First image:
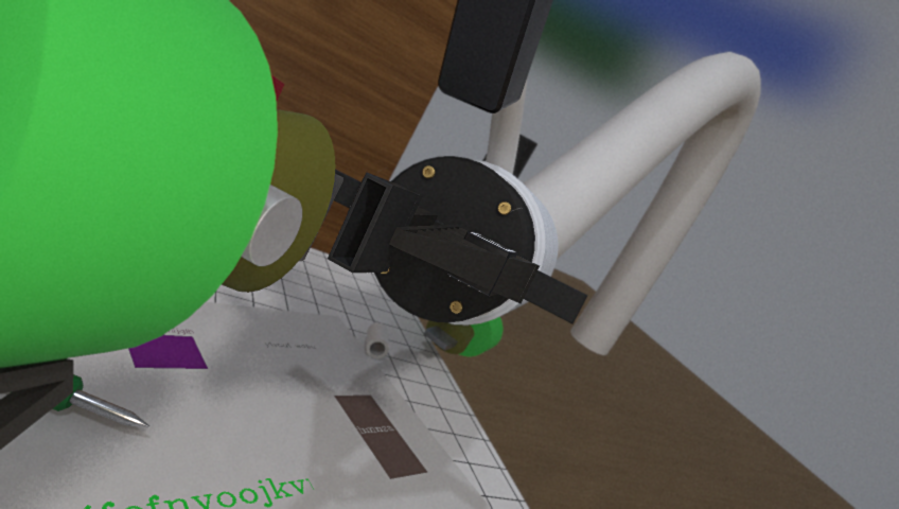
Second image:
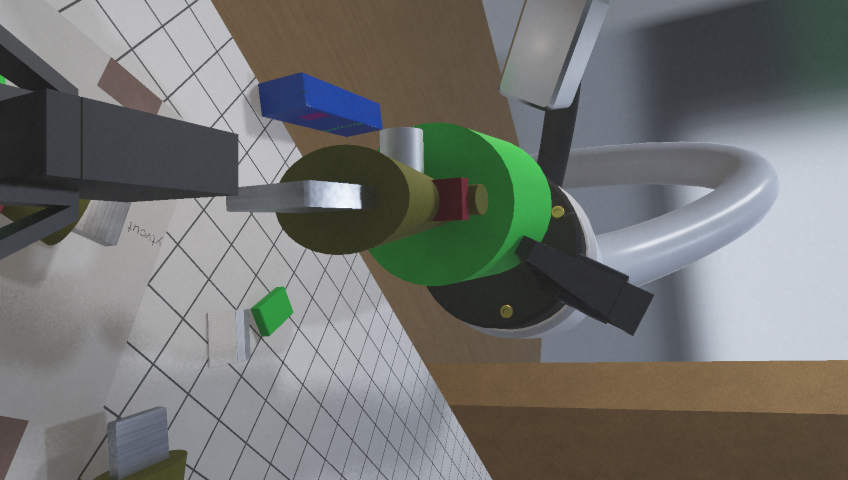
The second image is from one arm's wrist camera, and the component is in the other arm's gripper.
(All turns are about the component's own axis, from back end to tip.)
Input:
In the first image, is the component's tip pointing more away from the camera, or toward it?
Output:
Away
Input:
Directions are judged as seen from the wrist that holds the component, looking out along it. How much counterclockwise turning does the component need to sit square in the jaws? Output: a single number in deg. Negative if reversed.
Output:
26
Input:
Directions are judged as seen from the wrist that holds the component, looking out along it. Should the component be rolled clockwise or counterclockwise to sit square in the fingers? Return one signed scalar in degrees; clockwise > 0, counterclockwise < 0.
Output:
-26
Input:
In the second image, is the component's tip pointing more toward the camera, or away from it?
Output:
Toward
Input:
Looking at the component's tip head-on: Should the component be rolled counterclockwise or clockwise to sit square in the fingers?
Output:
Clockwise
